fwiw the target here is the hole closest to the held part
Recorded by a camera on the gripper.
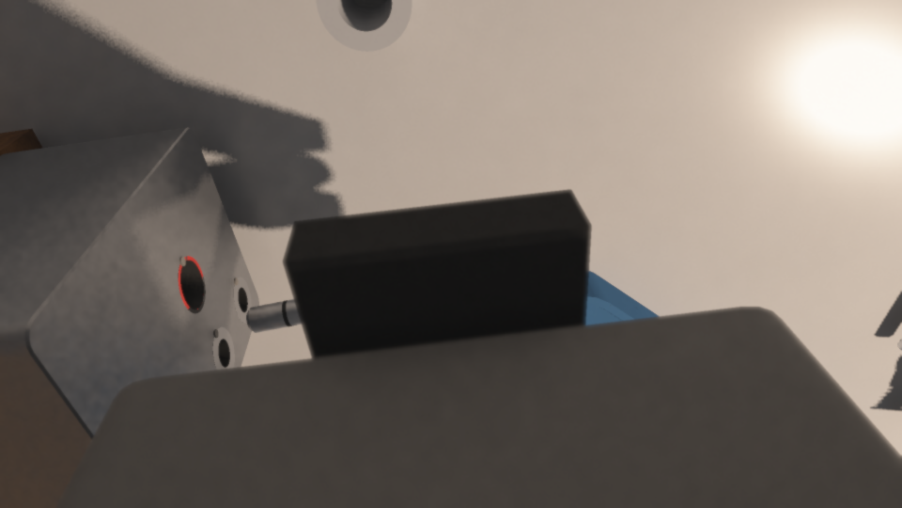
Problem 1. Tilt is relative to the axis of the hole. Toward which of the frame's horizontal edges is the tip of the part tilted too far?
Toward the bottom edge

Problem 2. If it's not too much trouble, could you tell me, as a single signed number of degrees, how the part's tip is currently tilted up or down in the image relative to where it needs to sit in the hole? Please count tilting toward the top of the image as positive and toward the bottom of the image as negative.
-2°

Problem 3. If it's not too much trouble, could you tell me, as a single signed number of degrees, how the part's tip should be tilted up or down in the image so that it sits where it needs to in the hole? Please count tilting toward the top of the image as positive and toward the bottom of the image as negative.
+2°

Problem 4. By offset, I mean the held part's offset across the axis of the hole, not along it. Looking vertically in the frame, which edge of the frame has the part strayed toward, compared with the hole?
The top edge

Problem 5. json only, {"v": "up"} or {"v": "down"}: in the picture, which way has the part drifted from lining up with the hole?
{"v": "up"}
